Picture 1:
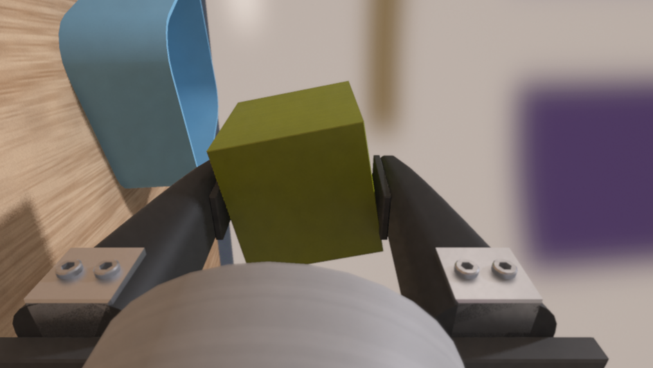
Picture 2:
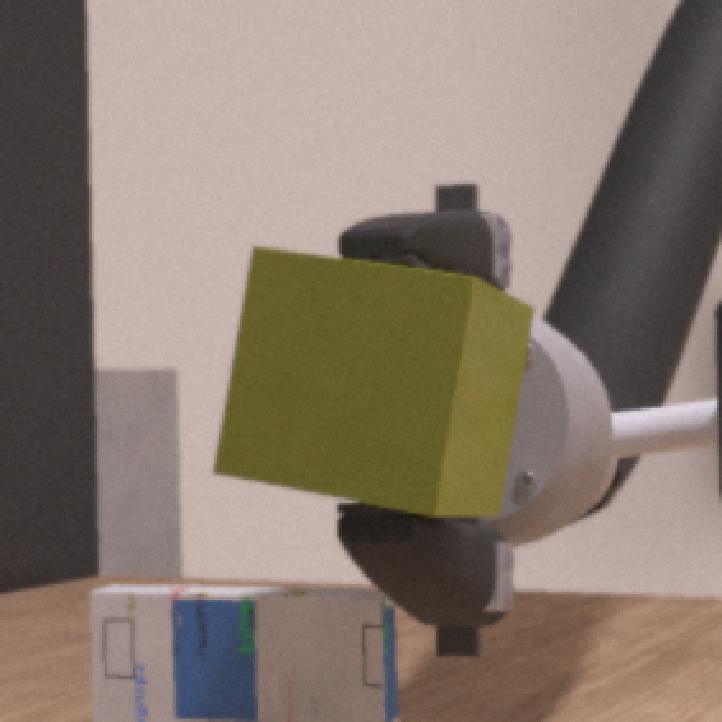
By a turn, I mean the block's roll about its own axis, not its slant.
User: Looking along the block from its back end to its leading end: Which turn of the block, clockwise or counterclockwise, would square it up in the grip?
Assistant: Clockwise
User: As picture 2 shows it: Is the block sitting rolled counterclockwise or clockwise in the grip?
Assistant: Clockwise
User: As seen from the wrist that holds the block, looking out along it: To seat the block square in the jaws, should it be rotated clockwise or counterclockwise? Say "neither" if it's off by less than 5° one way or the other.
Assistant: Clockwise
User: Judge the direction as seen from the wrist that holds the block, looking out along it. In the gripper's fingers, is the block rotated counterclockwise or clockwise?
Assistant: Counterclockwise
